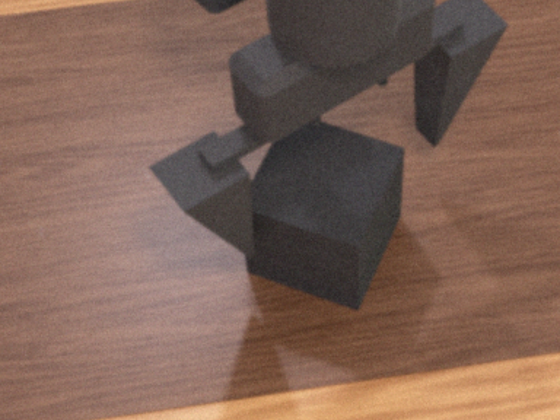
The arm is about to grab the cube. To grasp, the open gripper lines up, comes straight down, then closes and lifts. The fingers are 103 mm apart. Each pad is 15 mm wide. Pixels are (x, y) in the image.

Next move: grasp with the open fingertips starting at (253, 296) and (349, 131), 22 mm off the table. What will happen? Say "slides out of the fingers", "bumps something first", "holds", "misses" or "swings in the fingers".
holds
